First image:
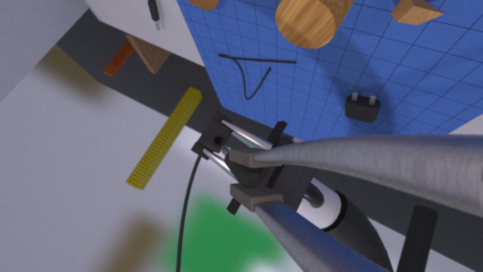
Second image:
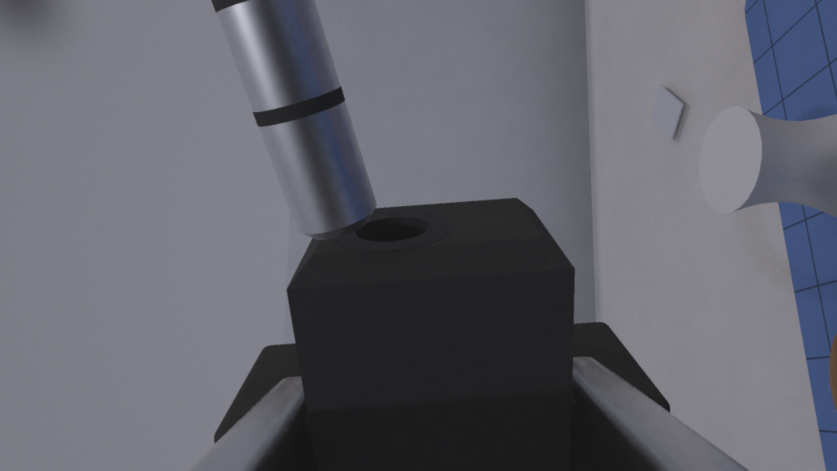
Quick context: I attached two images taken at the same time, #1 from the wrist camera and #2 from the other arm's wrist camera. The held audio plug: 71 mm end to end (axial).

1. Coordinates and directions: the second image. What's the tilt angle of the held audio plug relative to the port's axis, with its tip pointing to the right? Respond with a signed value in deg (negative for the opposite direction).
10.6

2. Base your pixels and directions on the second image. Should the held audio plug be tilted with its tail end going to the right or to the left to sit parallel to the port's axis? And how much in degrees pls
10.6° right

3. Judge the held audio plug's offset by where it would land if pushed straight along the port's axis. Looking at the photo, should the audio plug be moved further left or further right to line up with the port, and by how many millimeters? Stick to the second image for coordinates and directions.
Further right, 4.2 mm

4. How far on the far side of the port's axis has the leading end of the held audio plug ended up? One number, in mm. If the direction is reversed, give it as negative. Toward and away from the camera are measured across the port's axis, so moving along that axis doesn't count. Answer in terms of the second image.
-6.5

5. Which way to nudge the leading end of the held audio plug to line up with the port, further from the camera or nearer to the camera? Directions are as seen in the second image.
Further
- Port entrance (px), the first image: (218, 140)
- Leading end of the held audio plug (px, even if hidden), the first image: (224, 148)
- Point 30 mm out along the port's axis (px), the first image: (229, 141)
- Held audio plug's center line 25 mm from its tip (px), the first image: (231, 157)
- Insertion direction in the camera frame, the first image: [-0.35, -0.01, 0.94]
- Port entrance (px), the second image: (392, 229)
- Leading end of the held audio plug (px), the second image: (340, 226)
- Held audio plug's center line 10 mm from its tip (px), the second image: (297, 98)
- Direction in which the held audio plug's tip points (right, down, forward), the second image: [0.25, 0.90, 0.37]
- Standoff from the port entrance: 2.8 mm
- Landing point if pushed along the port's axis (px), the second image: (344, 261)
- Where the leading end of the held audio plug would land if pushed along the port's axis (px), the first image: (223, 148)
